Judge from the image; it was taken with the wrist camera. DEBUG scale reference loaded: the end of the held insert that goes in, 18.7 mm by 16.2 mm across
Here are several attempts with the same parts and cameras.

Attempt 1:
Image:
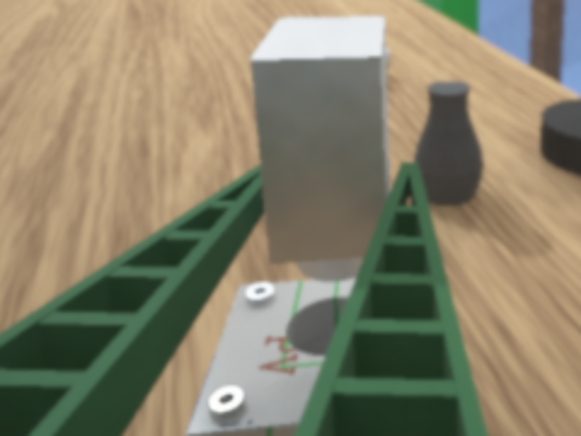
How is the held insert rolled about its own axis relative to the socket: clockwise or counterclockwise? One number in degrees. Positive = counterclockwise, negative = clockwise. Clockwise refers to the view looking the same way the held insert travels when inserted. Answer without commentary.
0
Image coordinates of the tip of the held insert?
(339, 258)

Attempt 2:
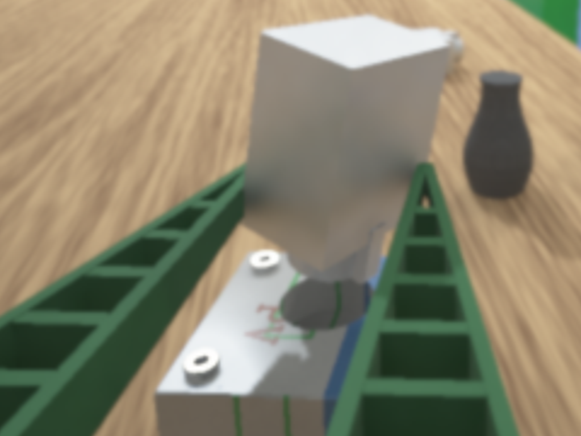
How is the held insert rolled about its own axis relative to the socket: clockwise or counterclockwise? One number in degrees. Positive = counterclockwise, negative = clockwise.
-28
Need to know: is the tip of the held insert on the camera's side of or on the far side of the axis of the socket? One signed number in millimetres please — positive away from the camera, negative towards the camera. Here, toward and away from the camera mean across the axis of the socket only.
2.0
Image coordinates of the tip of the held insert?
(328, 257)

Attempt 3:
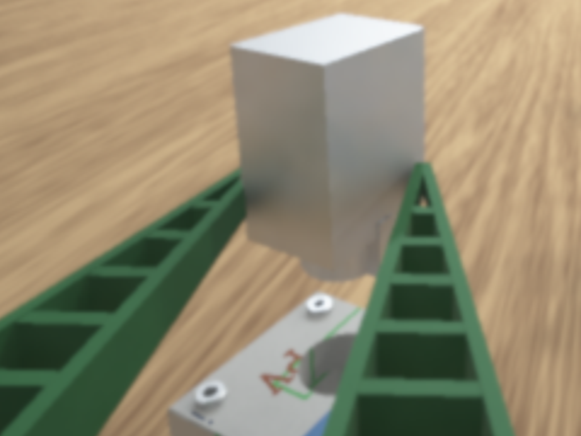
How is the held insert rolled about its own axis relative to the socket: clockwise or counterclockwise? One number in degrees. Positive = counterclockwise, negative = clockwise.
0
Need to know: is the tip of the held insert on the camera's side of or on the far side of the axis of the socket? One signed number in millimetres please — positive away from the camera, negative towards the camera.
-0.7
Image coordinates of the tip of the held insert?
(343, 258)

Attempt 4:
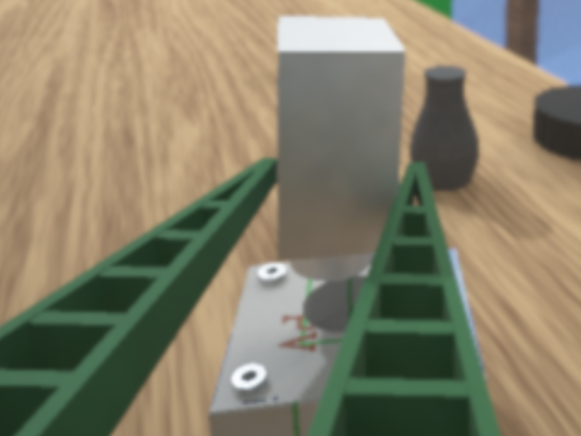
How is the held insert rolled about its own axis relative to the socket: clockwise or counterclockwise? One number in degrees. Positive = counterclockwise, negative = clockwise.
6
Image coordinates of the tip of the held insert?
(331, 259)

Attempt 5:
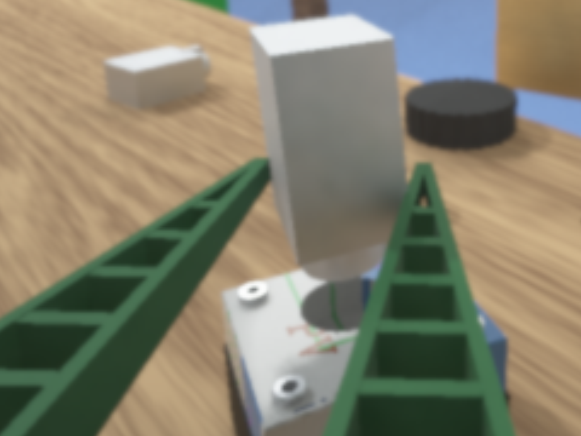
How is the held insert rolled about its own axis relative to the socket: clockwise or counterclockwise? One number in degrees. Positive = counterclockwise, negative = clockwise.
-4
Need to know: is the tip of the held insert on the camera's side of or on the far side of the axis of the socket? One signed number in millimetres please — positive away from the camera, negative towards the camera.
-3.0
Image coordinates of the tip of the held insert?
(343, 259)

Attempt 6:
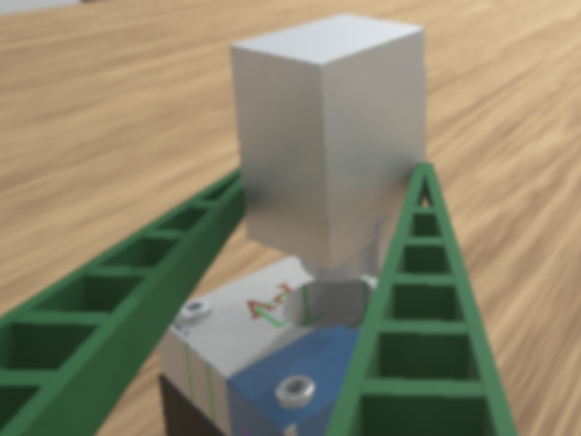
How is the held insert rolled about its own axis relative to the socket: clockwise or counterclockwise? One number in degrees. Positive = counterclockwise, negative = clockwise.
12
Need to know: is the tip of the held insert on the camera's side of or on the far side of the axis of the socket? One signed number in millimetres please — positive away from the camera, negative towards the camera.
-2.2
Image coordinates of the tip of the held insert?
(343, 258)

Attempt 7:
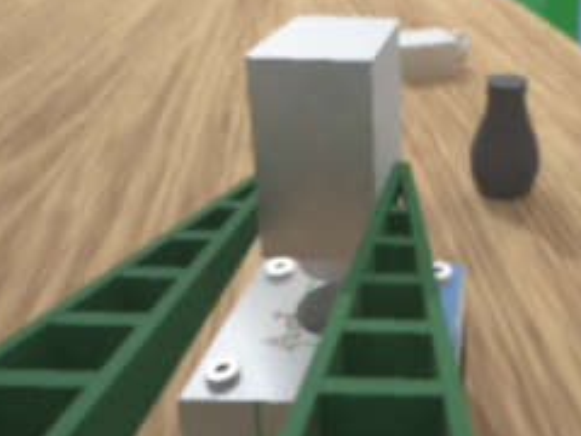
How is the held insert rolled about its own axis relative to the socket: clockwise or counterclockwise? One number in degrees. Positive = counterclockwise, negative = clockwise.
0
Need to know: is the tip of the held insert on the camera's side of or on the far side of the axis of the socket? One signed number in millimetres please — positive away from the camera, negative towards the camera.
0.0
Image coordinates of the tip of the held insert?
(340, 258)

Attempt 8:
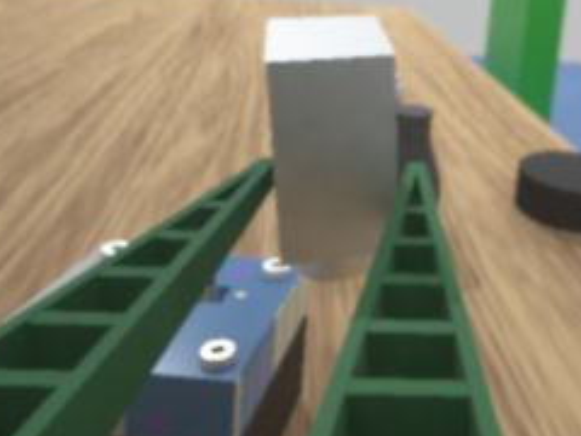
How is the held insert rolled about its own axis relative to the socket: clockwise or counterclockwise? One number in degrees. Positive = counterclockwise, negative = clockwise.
18
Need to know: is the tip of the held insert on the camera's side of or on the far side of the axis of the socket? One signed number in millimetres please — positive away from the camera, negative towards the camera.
-11.4
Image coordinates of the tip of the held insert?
(336, 258)
